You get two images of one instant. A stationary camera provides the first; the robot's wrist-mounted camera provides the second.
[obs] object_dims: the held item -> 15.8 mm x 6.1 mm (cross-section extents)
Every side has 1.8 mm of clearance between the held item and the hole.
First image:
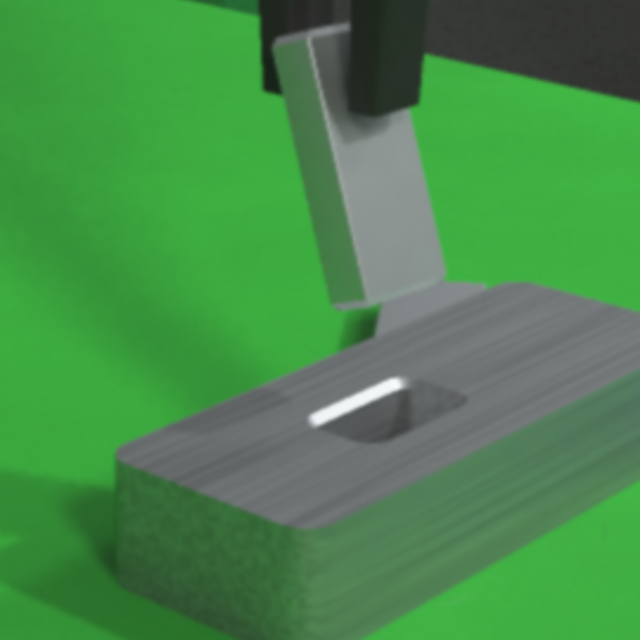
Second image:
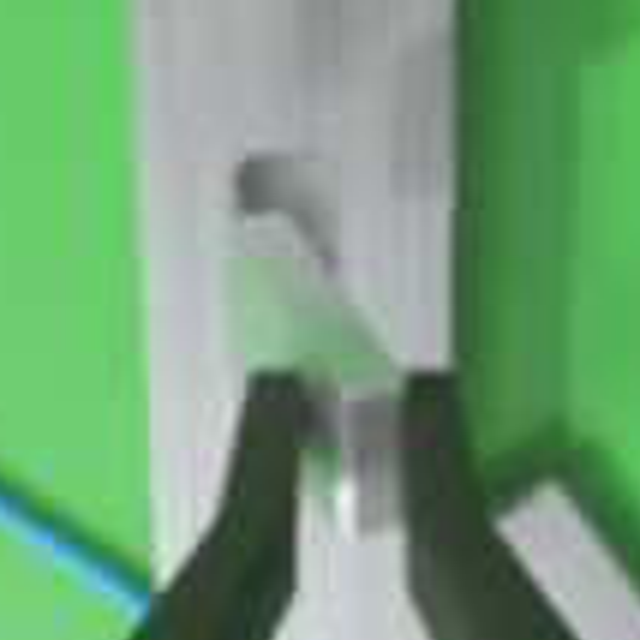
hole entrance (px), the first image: (388, 409)
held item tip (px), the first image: (390, 296)
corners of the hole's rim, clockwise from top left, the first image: (309, 421), (404, 378), (466, 398), (372, 443)
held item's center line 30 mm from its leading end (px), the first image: (336, 56)
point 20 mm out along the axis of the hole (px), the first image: (392, 257)
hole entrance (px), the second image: (288, 246)
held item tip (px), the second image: (252, 282)
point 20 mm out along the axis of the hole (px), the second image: (284, 337)
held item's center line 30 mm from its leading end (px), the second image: (360, 443)
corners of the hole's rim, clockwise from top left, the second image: (239, 161), (334, 160), (336, 328), (244, 329)
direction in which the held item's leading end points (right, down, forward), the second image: [-0.34, -0.45, 0.82]
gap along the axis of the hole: 16.9 mm
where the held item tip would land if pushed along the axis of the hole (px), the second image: (257, 208)
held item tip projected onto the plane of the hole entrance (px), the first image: (387, 426)
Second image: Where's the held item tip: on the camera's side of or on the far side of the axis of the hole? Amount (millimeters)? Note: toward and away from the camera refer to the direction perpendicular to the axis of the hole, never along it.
camera's side, 4.1 mm
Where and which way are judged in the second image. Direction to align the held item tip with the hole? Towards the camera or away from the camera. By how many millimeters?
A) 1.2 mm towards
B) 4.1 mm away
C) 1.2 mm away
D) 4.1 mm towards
B
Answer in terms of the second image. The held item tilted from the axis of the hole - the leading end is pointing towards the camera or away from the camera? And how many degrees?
towards, 1 deg
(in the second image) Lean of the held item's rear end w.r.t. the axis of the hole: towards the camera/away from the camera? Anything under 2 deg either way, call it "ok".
ok
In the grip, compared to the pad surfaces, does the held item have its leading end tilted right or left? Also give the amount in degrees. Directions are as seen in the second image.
left, 20 deg
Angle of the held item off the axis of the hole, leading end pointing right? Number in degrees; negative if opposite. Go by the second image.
-20
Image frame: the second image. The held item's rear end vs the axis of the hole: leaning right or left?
right
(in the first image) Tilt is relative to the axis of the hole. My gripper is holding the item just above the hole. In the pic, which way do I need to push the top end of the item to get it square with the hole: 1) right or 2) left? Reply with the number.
1
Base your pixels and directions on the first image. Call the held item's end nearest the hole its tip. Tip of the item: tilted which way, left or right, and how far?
14° to the right
